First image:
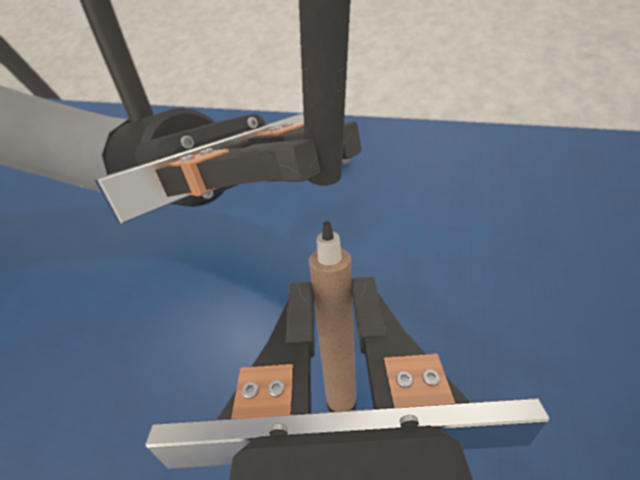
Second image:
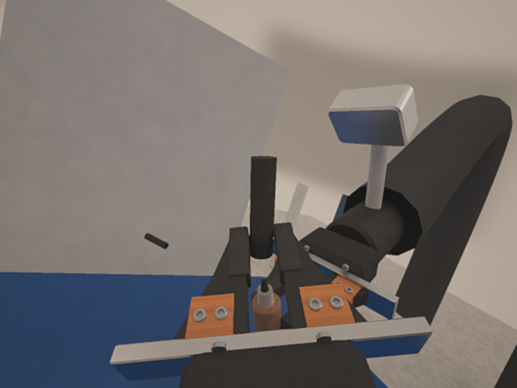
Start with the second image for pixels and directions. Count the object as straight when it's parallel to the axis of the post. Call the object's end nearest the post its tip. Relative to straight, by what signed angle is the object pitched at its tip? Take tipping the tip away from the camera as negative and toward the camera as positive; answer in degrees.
+12°
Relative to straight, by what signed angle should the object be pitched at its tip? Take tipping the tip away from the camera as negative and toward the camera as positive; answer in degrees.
-12°
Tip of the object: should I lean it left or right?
Right.
